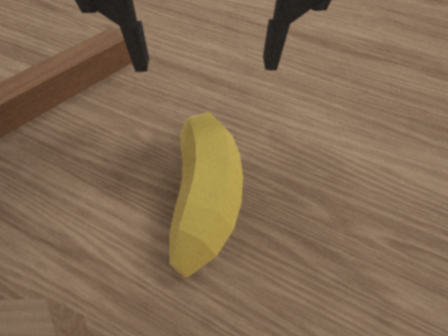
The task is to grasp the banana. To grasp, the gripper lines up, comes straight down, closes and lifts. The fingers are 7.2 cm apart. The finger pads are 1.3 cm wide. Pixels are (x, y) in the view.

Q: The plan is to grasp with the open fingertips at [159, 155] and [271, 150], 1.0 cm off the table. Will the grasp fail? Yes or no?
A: No
